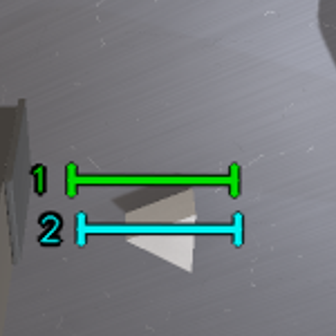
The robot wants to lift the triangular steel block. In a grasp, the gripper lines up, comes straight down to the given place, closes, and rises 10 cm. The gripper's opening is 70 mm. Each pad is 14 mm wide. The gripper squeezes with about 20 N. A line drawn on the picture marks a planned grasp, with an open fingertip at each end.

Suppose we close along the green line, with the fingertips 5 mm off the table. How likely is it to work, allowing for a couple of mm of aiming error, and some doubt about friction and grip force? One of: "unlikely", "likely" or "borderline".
unlikely
